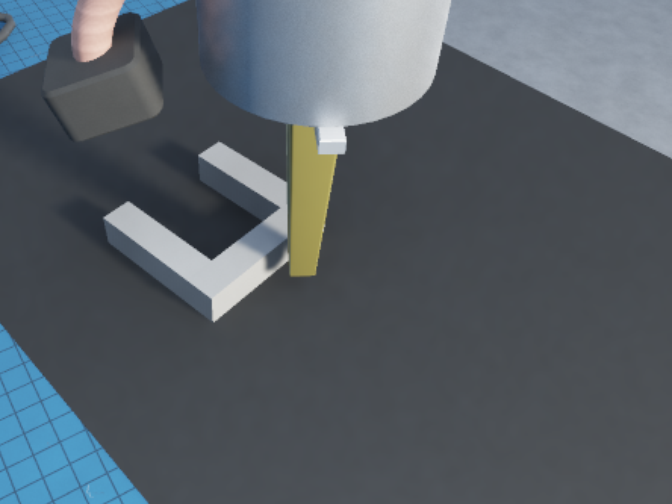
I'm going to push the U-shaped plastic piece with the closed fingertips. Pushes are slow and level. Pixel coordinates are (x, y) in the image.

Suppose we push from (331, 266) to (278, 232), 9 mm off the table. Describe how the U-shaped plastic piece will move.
It slides, and turns counterclockwise by about 10° (seen from above).
